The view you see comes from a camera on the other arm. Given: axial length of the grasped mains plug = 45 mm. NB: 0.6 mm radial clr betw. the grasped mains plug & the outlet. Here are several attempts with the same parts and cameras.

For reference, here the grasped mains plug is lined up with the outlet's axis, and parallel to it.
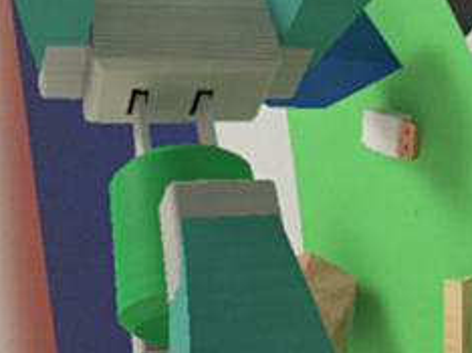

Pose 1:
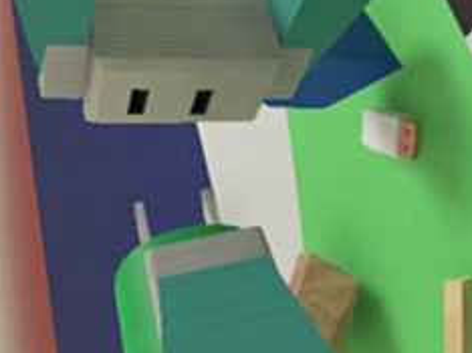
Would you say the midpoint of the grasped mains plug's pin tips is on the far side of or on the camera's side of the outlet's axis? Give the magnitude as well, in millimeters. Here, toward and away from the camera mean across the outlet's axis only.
far side, 6.9 mm
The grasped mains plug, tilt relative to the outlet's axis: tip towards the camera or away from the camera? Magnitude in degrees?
away, 20 degrees
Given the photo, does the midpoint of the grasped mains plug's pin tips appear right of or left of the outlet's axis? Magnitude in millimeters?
left, 2.1 mm
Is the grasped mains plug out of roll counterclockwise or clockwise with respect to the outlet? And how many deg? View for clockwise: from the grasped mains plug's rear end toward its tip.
counterclockwise, 14 degrees
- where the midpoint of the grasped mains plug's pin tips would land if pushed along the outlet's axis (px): (162, 123)

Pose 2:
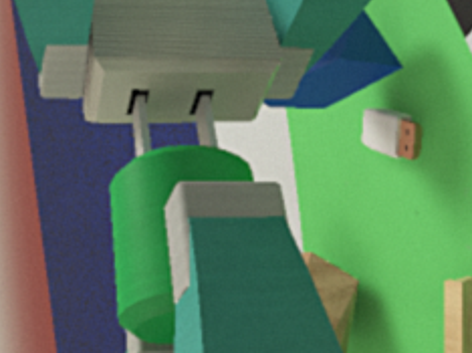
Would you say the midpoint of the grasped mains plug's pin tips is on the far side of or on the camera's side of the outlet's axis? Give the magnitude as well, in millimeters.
far side, 0.3 mm
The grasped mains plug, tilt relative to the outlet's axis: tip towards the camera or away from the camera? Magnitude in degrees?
0 degrees
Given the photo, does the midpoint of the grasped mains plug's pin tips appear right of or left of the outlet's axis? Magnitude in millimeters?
0.0 mm
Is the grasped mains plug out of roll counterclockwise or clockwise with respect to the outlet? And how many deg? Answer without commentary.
0 degrees
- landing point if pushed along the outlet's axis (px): (170, 103)
